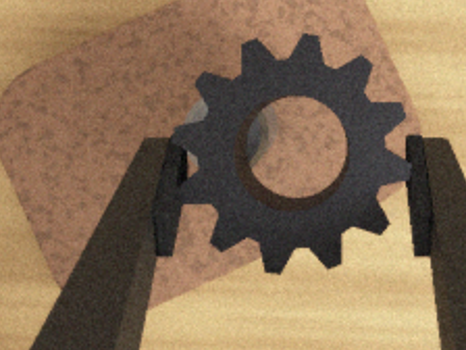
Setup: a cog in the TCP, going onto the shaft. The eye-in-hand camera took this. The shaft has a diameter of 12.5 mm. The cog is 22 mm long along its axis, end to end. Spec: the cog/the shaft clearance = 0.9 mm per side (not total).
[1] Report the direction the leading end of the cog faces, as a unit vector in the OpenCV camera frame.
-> [0.00, 0.07, 1.00]
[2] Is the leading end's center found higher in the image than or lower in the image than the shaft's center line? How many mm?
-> lower, 1.6 mm
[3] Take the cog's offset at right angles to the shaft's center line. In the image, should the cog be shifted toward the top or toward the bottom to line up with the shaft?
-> Toward the top
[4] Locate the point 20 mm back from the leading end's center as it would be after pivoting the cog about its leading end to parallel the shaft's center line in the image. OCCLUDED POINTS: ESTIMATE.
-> (292,156)
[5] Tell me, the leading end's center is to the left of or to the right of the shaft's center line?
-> right
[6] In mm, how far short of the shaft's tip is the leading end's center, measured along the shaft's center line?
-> Hard to tell from nearly end-on: roughly 0 to 14 mm. A look from the side would settle it.
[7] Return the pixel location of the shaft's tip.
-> (224,134)
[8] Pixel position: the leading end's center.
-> (296,146)
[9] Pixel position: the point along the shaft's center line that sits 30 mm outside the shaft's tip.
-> (202,147)
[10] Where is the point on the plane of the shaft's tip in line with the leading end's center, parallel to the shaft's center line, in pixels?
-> (296,145)
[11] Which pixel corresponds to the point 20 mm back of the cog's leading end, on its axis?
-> (292,152)
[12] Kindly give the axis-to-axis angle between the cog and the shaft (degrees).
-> 1°
